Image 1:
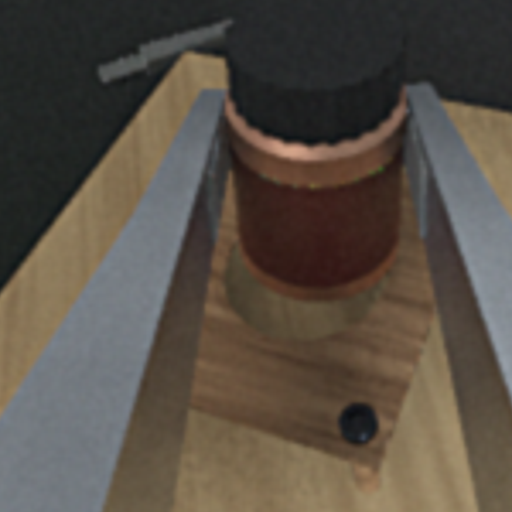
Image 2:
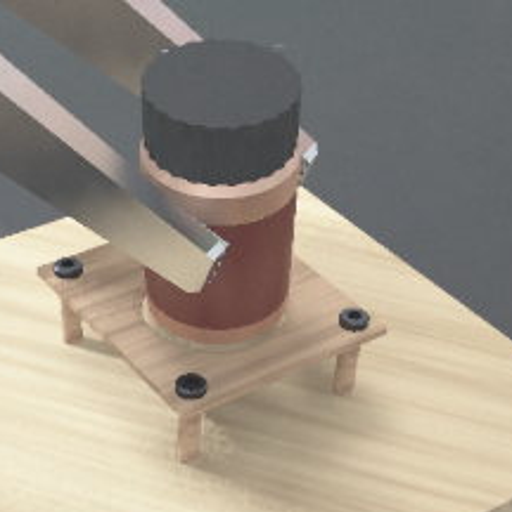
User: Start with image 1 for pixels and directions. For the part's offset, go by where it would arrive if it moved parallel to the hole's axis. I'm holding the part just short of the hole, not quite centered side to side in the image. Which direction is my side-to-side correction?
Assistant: Leftward.
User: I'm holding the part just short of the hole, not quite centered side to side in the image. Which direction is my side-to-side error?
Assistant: Rightward.
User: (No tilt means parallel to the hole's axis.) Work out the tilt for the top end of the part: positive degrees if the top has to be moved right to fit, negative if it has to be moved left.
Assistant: -5.8°
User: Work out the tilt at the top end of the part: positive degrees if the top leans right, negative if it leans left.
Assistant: +5.8°
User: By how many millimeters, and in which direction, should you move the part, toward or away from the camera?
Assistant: 2.1 mm toward the camera
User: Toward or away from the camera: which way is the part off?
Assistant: Away from the camera
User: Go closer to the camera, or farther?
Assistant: Closer.
